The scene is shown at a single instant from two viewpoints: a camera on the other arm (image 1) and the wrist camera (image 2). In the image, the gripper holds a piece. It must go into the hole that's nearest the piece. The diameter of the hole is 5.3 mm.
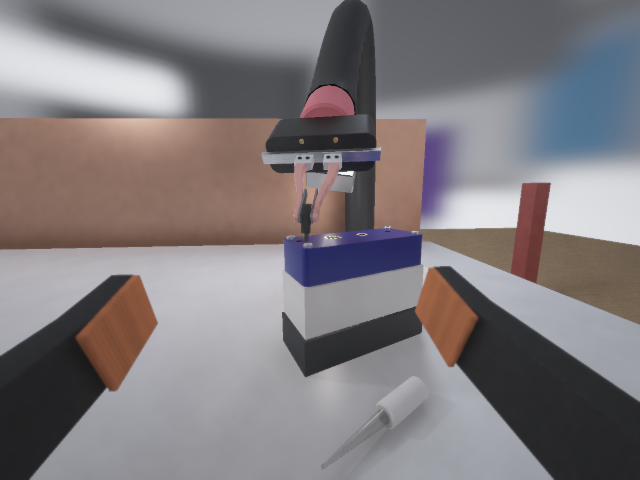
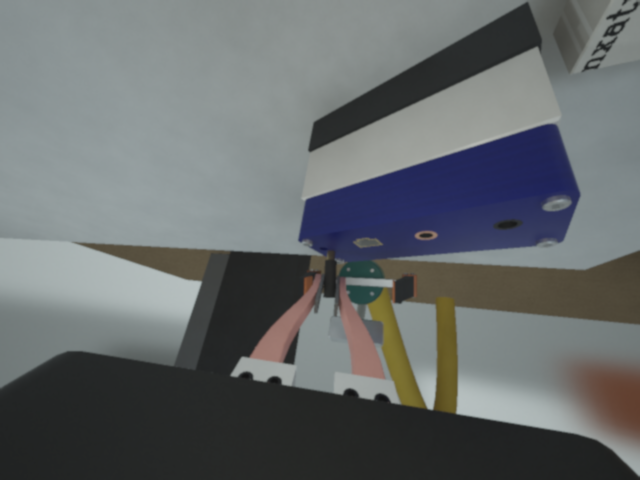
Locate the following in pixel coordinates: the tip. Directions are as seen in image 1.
[305, 240]
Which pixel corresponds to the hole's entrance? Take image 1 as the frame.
[299, 241]
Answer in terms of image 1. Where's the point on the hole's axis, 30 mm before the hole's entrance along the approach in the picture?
[298, 202]
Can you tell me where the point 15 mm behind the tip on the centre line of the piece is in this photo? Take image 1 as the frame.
[306, 221]
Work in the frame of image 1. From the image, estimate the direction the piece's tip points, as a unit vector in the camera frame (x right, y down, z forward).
[-0.06, 0.97, 0.23]
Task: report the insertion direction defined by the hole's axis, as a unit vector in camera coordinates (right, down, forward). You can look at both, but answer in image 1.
[0.01, 0.99, 0.16]
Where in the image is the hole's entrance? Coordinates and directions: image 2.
[323, 249]
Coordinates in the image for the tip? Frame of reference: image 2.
[331, 251]
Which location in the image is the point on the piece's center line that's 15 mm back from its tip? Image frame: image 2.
[330, 274]
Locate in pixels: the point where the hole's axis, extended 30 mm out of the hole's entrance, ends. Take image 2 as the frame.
[317, 297]
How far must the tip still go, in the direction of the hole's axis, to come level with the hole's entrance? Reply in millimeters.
1 mm
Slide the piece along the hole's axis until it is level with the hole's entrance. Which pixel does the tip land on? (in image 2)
[331, 250]
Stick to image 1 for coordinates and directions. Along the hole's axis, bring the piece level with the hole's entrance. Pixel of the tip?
[305, 241]
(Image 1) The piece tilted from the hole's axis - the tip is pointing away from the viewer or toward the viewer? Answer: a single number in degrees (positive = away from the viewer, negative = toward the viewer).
4
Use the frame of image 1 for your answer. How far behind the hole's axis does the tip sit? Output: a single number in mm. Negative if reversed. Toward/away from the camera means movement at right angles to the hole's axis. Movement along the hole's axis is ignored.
-2
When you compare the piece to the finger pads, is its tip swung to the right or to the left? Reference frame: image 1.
left
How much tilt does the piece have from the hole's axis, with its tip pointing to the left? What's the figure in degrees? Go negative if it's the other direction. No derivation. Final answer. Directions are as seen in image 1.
4
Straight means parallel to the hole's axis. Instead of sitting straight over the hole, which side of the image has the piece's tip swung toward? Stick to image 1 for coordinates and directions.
Left
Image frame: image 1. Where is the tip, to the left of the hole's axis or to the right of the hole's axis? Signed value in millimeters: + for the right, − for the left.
5
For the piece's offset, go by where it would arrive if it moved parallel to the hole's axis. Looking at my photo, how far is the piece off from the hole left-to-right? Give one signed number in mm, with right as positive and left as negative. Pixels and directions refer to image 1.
+5 mm
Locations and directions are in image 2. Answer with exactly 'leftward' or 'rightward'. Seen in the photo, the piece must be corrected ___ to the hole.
leftward
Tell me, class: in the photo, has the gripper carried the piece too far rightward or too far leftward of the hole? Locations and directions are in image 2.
It has carried it too far rightward.
